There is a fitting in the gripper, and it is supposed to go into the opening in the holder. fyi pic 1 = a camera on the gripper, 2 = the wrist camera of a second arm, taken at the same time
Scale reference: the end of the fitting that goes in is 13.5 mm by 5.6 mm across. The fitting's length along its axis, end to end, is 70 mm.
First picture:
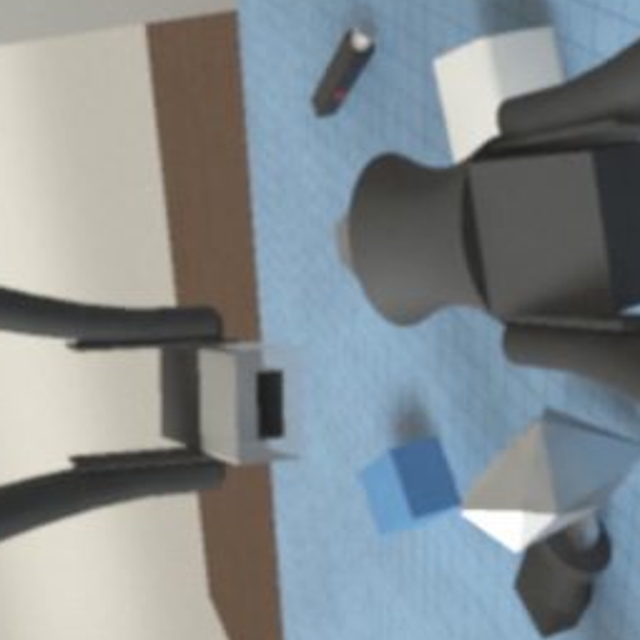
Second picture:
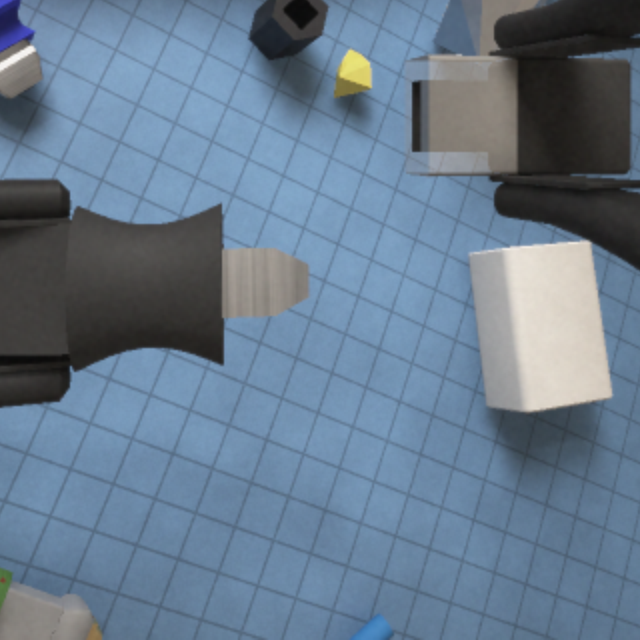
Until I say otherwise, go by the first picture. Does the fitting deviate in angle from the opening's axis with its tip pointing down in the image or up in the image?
Down
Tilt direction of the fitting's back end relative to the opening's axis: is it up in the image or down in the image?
Up
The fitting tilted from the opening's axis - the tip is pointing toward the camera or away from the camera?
Toward
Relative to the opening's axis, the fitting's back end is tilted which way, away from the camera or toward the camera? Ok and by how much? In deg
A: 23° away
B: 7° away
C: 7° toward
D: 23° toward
B
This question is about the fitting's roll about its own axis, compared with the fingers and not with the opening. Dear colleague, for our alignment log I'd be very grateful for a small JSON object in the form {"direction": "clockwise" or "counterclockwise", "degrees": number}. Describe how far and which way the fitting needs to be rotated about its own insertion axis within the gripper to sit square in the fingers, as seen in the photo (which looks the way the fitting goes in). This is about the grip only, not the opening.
{"direction": "clockwise", "degrees": 9}
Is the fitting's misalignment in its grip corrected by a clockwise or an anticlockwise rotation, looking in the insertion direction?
Clockwise
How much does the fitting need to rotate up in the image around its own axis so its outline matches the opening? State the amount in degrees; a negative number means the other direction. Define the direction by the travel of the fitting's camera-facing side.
9
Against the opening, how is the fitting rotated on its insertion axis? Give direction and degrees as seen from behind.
Anticlockwise 9°
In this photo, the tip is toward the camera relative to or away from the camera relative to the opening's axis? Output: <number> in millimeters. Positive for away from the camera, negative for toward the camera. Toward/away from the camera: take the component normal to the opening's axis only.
2
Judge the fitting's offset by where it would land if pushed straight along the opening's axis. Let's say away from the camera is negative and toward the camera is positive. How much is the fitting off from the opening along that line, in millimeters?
-2 mm
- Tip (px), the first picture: (341, 243)
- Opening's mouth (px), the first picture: (270, 405)
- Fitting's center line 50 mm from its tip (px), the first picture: (533, 230)
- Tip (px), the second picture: (308, 280)
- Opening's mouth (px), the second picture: (416, 116)
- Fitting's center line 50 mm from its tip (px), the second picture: (56, 288)
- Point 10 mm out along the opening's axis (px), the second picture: (368, 116)
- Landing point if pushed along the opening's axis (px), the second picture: (407, 277)
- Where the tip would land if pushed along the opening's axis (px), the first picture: (290, 245)
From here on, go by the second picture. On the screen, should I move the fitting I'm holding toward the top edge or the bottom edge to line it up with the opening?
top
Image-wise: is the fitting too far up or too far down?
Too far down
